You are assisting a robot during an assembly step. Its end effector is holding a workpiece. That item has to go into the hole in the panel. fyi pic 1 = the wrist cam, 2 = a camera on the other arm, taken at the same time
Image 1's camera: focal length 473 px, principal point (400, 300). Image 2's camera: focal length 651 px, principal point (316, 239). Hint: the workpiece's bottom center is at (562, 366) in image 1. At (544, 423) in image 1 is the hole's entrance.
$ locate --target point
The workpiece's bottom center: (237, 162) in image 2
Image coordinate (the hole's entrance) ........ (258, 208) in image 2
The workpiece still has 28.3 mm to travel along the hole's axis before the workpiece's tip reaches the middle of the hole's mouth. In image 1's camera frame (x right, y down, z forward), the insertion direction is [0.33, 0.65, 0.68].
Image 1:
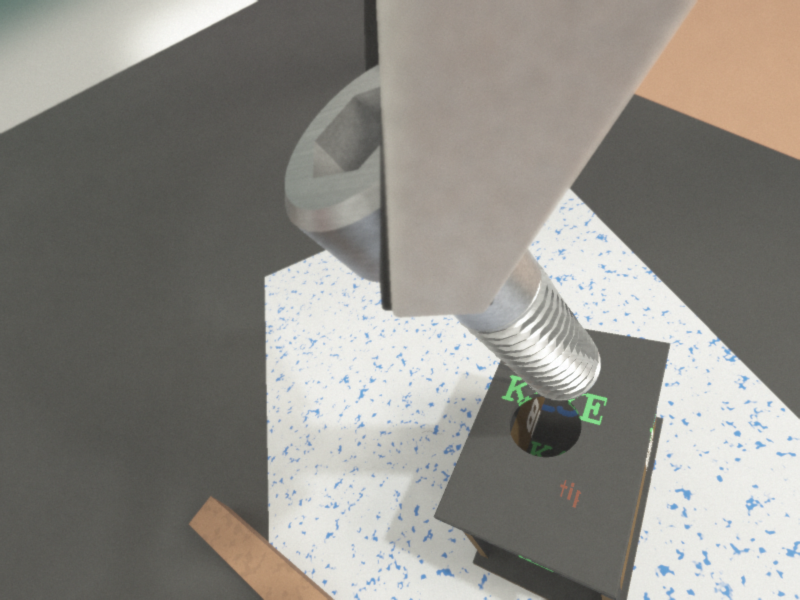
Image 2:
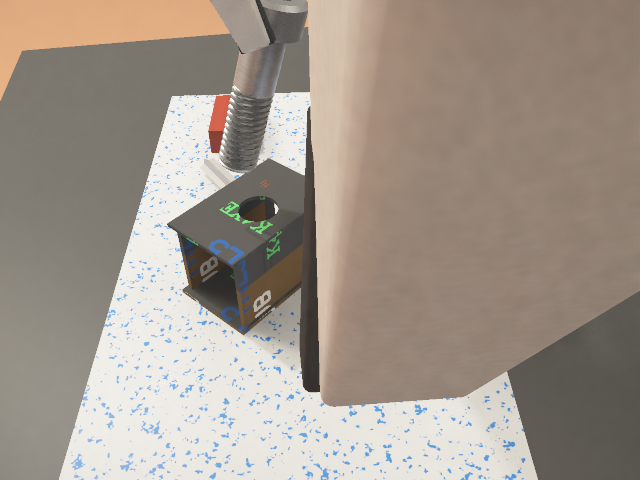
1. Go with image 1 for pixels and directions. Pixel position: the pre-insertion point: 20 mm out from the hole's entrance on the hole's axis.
(535, 389)
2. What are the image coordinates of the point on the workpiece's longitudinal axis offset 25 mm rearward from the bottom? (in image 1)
(525, 324)
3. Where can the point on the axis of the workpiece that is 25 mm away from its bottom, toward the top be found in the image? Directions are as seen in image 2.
(247, 119)
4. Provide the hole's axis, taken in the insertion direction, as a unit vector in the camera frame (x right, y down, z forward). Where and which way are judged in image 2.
[0.02, 0.74, 0.67]
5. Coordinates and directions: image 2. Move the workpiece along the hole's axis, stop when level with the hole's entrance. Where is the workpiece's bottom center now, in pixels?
(242, 207)
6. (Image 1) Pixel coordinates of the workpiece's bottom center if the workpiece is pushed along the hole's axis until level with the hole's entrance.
(572, 418)
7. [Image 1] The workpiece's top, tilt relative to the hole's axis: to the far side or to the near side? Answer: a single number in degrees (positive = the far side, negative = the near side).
-8
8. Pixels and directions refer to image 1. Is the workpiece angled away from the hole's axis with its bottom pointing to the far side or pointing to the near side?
far side
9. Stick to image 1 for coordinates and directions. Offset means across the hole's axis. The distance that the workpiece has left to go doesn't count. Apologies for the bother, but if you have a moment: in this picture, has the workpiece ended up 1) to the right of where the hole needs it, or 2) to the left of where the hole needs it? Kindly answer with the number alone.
1
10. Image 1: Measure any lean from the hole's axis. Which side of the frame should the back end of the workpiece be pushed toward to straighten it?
Right
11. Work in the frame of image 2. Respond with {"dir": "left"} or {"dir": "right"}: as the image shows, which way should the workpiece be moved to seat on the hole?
{"dir": "right"}
